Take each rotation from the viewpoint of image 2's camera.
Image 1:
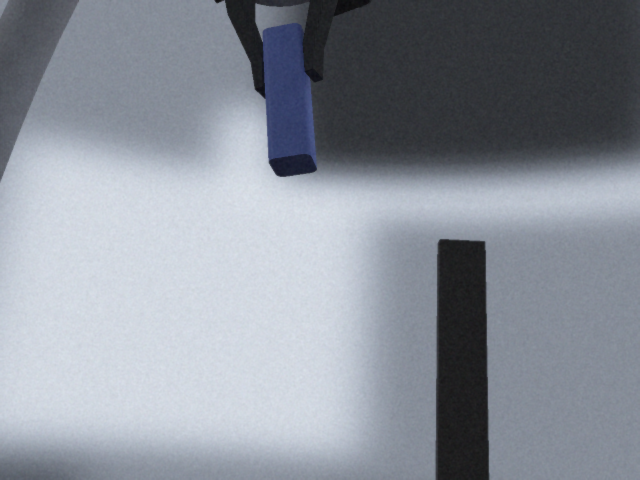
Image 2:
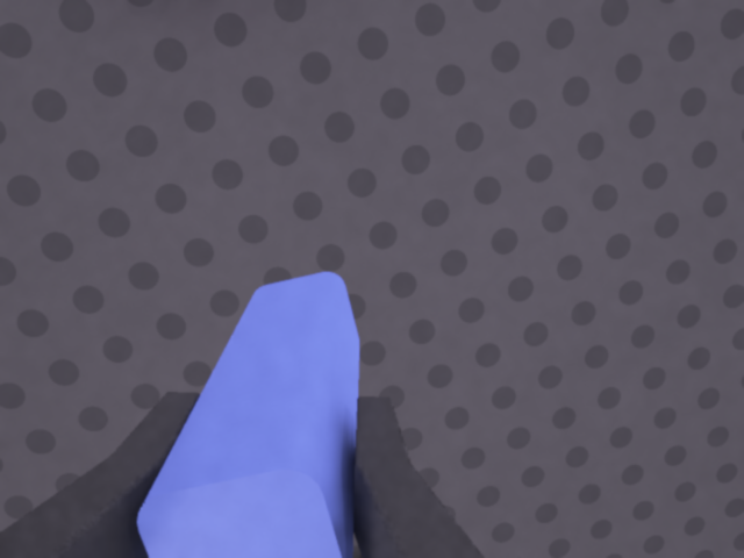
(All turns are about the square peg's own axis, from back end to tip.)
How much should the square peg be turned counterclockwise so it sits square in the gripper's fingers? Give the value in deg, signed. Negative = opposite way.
-14.7
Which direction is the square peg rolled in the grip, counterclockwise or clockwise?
counterclockwise
